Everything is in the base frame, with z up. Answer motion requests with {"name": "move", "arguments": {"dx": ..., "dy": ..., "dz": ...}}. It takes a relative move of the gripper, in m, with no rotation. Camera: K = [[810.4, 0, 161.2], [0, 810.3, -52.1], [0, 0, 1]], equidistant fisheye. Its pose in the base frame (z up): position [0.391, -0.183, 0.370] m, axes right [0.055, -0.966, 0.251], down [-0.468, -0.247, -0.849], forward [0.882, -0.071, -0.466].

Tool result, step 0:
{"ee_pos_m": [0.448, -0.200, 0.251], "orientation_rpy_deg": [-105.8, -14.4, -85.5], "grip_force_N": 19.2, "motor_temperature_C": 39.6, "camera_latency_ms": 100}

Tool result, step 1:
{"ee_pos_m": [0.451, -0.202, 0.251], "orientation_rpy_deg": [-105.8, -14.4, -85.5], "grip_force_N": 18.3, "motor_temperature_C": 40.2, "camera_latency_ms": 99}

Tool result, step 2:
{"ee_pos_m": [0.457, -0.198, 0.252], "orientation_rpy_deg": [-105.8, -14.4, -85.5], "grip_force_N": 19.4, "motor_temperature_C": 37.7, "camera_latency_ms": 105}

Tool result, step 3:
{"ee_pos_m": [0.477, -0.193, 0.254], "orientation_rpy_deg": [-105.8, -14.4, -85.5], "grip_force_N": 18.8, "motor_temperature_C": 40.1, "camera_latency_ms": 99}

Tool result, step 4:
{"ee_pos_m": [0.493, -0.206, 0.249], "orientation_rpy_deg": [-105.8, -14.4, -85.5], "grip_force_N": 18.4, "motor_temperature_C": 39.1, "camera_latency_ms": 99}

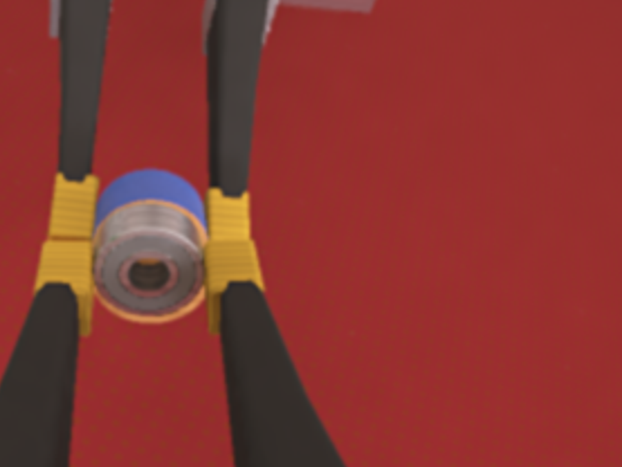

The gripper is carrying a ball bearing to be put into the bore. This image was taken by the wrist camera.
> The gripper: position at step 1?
[0.451, -0.202, 0.251]
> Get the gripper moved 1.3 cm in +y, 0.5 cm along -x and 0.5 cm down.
{"name": "move", "arguments": {"dx": -0.005, "dy": 0.013, "dz": -0.005}}
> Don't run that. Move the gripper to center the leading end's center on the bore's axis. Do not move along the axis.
{"name": "move", "arguments": {"dx": -0.002, "dy": -0.002, "dz": -0.007}}
